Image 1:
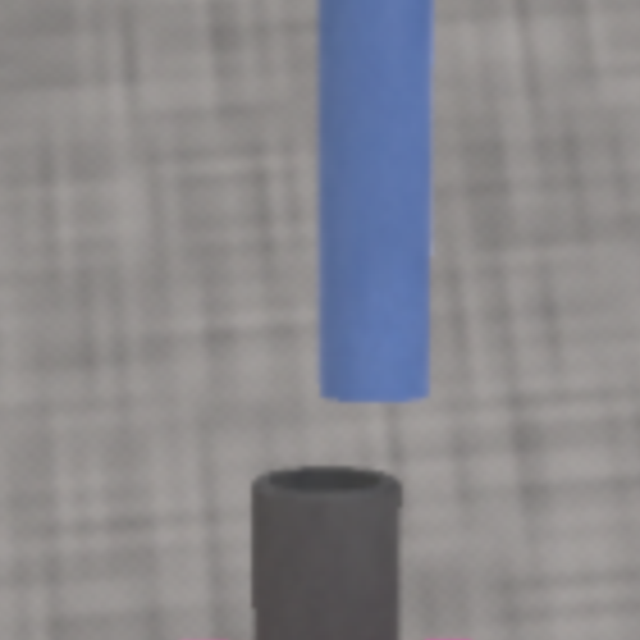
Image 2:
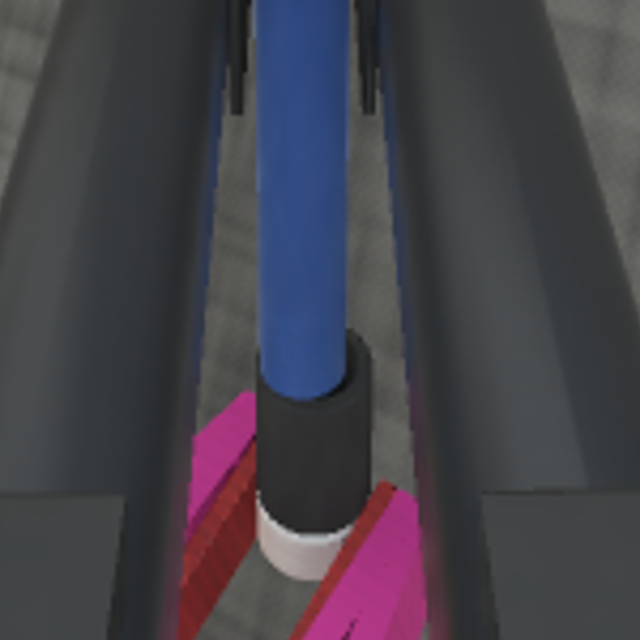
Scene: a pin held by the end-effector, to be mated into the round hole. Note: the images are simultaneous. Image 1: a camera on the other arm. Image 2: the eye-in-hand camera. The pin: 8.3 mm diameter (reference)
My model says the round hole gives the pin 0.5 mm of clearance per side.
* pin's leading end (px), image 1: [374, 394]
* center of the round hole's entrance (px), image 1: [325, 479]
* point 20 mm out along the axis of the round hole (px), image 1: [324, 228]
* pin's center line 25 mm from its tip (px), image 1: [375, 47]
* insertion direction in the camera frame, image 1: [0.00, 0.97, 0.25]
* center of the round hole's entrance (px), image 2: [314, 362]
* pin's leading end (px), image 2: [302, 362]
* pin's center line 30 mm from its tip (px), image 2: [302, 99]
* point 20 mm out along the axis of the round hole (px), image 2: [314, 203]
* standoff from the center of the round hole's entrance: 8 mm
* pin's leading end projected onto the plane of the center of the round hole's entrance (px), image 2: [302, 425]
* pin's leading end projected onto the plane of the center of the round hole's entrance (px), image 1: [373, 497]
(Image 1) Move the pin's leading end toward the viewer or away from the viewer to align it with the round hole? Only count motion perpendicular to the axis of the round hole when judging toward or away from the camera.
away
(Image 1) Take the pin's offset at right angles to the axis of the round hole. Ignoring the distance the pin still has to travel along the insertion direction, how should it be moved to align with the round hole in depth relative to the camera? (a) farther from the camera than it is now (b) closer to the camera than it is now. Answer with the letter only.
a
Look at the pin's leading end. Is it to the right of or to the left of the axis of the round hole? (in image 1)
right
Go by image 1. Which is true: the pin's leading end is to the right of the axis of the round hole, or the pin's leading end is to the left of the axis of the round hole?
right
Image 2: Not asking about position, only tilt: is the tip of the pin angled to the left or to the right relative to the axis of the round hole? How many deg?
0°
